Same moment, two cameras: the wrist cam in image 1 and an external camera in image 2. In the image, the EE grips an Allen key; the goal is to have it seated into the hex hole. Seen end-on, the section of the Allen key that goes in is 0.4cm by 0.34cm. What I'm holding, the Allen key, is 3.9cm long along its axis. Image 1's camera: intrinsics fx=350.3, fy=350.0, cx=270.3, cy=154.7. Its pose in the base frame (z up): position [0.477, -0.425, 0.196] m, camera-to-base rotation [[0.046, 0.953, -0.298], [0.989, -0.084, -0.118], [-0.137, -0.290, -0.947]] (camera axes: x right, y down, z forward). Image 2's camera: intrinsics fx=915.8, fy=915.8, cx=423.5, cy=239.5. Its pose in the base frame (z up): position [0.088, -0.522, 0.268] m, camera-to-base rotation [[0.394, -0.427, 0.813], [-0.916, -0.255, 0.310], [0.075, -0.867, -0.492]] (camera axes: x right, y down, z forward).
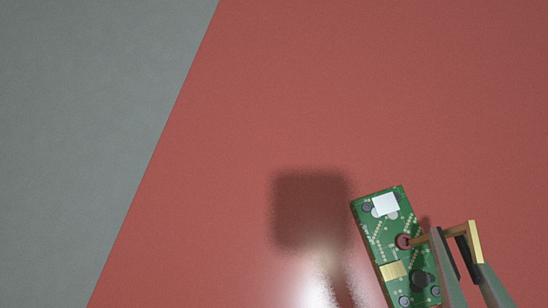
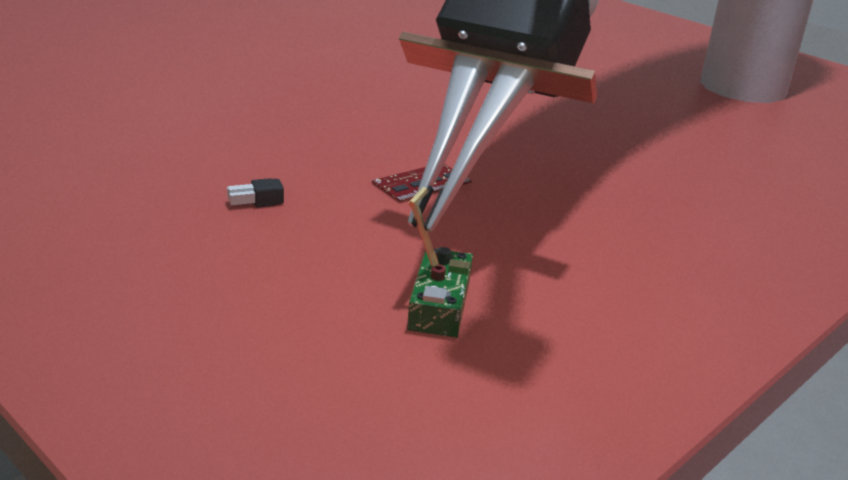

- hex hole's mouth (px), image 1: (405, 241)
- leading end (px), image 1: (411, 242)
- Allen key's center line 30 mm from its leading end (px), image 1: (458, 230)
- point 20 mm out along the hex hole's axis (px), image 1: (416, 238)
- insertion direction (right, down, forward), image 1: [0.14, 0.29, 0.95]
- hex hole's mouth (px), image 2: (438, 267)
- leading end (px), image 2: (435, 264)
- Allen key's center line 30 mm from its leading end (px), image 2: (417, 214)
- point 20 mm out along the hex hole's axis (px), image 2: (442, 234)
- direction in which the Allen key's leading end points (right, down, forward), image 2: [0.30, 0.86, 0.42]
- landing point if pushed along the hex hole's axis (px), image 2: (434, 266)
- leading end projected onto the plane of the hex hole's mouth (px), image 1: (411, 242)
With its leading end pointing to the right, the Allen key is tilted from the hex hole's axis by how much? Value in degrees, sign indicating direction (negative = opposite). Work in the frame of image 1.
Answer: -21
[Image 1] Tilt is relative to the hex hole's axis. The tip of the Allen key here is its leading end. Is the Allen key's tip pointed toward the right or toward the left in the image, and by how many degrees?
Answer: Toward the left, 21°
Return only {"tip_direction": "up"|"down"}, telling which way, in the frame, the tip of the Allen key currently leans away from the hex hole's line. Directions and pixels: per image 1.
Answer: {"tip_direction": "down"}
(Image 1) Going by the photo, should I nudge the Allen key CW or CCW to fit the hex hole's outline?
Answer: Nudge it 18° CCW.
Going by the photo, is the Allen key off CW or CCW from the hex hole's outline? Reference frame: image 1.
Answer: It's off 18° CW.
